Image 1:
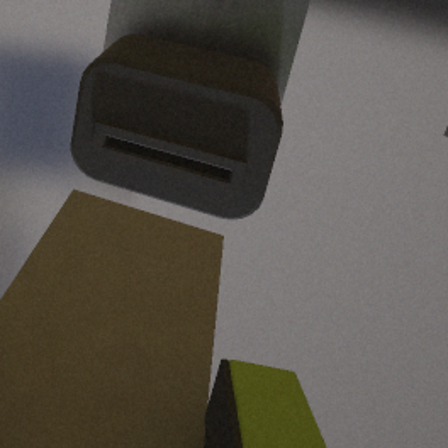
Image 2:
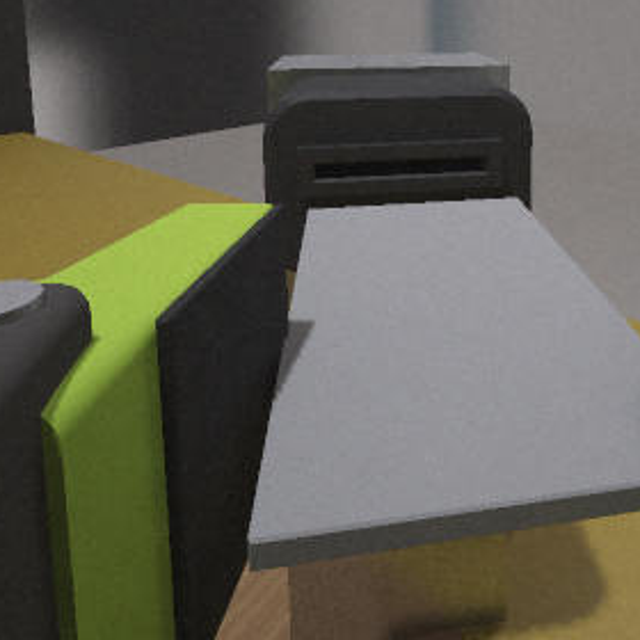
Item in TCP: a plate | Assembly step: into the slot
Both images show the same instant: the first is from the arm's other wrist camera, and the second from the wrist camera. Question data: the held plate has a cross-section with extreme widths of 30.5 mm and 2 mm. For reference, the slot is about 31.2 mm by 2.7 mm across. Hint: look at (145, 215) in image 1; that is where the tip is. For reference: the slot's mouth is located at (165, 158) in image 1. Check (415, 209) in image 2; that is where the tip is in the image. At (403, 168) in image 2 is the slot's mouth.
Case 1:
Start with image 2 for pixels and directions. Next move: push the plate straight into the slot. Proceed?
Yes. It's lined up and straight, so push it straight in.
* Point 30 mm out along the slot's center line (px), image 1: (138, 230)
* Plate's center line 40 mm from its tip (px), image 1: (78, 400)
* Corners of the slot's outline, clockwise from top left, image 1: (105, 136), (230, 171), (228, 181), (103, 145)
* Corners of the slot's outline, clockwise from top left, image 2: (315, 165), (486, 157), (486, 171), (315, 180)
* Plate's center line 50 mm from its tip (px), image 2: (484, 411)
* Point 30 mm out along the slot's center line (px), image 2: (420, 220)
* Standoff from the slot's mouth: 25 mm
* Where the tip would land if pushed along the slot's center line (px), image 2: (402, 168)
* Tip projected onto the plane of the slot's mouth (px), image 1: (166, 158)
